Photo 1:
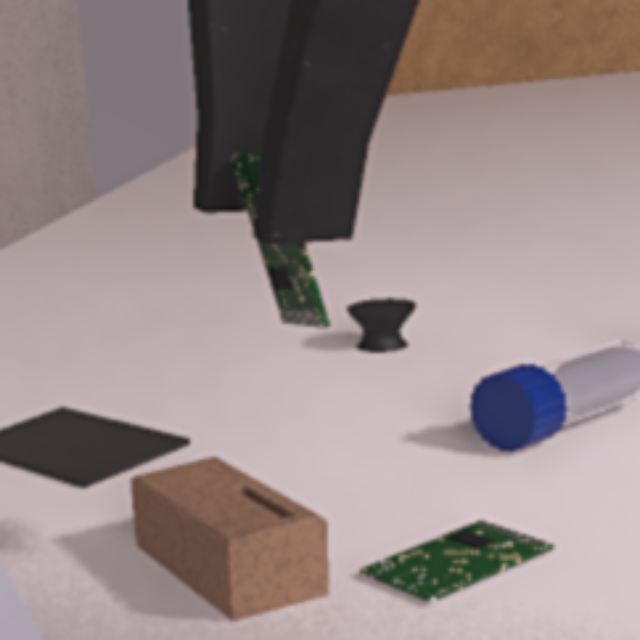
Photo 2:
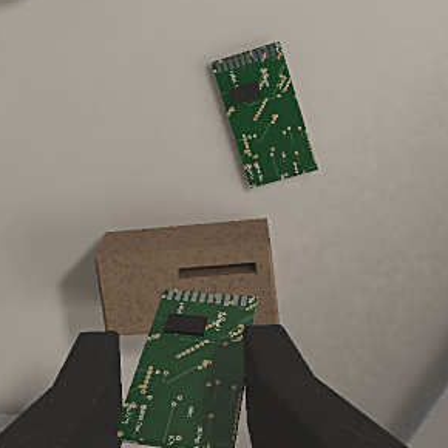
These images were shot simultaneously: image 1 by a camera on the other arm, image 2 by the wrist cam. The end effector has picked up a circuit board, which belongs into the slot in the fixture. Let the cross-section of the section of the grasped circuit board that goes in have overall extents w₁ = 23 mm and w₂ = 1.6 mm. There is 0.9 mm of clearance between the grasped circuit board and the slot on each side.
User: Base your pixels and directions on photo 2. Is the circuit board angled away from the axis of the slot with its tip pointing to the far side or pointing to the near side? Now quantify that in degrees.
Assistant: 12° to the near side
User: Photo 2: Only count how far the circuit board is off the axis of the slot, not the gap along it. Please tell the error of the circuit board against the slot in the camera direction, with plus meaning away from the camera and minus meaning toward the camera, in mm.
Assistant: -14.0 mm
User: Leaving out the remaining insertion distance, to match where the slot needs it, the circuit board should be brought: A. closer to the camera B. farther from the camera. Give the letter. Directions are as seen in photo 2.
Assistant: B
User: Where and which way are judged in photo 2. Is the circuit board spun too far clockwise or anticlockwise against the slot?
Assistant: clockwise
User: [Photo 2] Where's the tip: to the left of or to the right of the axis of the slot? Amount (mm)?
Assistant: 1.3 mm left
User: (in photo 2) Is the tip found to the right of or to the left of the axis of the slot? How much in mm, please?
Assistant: 1.3 mm left
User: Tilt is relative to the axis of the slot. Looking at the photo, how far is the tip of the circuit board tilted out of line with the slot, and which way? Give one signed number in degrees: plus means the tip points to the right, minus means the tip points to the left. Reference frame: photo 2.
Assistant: 8°
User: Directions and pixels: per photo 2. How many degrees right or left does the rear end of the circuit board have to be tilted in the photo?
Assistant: 8° right.
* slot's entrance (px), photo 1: (262, 500)
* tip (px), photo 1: (306, 324)
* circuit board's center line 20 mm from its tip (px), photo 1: (282, 248)
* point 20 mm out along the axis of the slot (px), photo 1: (258, 427)
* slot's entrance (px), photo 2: (216, 271)
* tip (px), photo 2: (210, 294)
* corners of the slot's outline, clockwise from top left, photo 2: (176, 269), (255, 262), (256, 272), (177, 279)
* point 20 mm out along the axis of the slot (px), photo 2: (215, 301)
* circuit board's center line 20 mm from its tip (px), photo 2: (195, 353)
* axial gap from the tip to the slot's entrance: 43.9 mm
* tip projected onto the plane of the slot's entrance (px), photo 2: (213, 227)
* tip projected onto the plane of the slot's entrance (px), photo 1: (312, 489)
